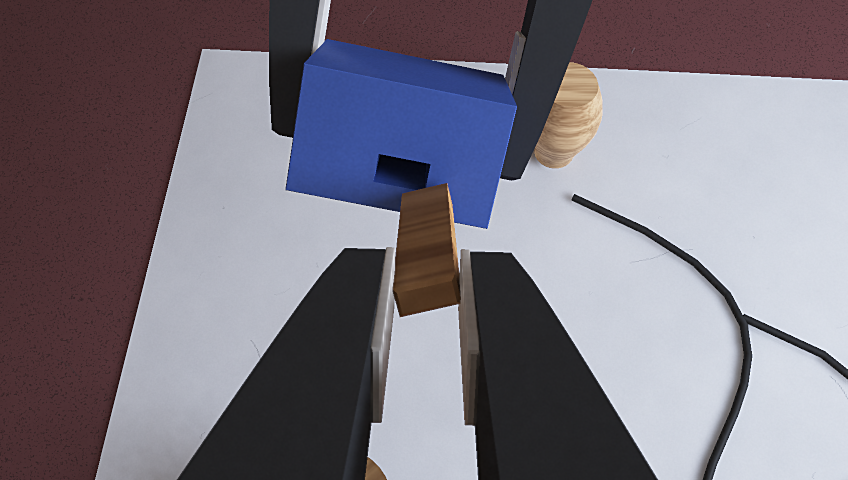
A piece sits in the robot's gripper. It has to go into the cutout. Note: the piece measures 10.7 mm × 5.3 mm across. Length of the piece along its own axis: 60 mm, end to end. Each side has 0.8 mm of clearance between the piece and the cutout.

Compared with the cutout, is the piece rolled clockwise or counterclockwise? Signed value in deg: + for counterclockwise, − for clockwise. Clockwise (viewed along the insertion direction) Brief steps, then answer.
Across its tip, its midline runs from [408, 202] to [446, 193]
Matched to the cutout, that would run from [407, 194] to [446, 201]
So it's rolled about 25° counterclockwise
Final answer: 25
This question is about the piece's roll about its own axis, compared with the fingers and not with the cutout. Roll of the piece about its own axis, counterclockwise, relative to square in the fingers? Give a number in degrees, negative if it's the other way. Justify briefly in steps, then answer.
Across its tip, its midline runs from [408, 202] to [446, 193]
Square in the fingers, that would run from [407, 197] to [447, 198]
So it's rolled about 15° counterclockwise
Final answer: 15
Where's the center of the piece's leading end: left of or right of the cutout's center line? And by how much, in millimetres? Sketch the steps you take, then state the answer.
Tip at [427, 198], cutout at [401, 172]
Gap along the axis ≈ 0.7 mm
Pushed straight in, it lands at [427, 197]
Its miss has a component of 27.4 px right
Scale that way ≈ 4.29 px/mm
Offset = 27.4 / 4.29 = 6.4 mm
Final answer: right, 6.4 mm
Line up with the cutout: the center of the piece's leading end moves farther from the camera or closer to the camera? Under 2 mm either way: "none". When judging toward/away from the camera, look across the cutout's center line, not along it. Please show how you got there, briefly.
Tip at [427, 198], cutout at [401, 172]
Gap along the axis ≈ 0.7 mm
Pushed straight in, it lands at [427, 197]
Its miss has a component of 22.0 px farther from the camera
Scale that way ≈ 4.1 px/mm
Offset = 22.0 / 4.1 = 5.4 mm
Final answer: closer
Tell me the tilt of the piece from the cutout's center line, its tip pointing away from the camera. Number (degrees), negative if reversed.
2
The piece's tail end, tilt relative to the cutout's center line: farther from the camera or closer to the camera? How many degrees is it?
closer, 2°
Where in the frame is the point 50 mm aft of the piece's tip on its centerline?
[427, 275]
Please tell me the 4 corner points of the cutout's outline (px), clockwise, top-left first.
[378, 153], [430, 164], [424, 191], [373, 181]
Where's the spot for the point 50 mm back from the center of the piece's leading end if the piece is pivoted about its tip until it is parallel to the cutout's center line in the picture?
[424, 285]
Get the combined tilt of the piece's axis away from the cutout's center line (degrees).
2°
